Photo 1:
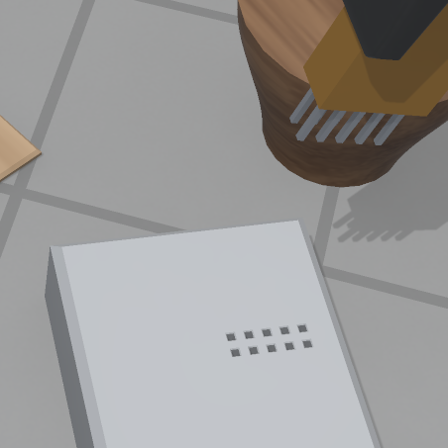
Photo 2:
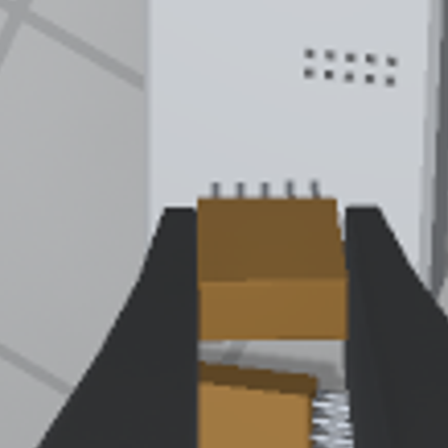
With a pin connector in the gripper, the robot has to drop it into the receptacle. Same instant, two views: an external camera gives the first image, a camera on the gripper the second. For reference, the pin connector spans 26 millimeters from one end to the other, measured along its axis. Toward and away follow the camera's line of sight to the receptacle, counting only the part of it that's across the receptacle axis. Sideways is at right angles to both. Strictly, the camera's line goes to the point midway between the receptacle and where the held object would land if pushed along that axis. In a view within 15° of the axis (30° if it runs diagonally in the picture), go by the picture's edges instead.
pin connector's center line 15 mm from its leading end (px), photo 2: [269, 259]
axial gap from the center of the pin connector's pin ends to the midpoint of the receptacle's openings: 43.7 mm
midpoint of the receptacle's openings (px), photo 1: [269, 340]
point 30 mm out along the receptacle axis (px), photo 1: [314, 210]
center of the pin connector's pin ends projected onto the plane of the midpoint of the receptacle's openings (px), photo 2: [350, 58]

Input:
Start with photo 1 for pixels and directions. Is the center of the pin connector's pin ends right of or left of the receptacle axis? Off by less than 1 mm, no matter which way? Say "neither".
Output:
neither

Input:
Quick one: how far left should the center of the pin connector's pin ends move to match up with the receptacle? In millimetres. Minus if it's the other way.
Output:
-0.6
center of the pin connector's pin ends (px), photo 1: [335, 131]
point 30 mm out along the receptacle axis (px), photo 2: [294, 158]

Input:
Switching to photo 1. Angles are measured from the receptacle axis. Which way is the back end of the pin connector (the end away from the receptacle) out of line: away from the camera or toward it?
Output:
Away from the camera

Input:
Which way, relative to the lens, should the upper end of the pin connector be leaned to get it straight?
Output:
Toward the lens

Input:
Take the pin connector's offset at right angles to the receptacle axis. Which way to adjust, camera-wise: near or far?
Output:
Near.

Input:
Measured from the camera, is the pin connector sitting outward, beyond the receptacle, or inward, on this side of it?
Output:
Outward

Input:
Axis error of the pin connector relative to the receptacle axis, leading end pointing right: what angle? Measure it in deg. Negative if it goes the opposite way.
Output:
-14

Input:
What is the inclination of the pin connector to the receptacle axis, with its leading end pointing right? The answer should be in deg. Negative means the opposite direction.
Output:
-14
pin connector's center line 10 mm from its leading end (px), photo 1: [378, 73]
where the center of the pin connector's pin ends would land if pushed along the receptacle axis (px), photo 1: [267, 333]
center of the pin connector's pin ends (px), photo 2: [265, 196]
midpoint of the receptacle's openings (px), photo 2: [349, 67]
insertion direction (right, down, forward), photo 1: [-0.02, 0.57, 0.82]

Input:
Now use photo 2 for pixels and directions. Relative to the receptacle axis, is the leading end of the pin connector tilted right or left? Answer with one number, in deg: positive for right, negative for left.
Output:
-14

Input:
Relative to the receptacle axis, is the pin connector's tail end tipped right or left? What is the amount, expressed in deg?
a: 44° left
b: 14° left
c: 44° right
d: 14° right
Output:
d
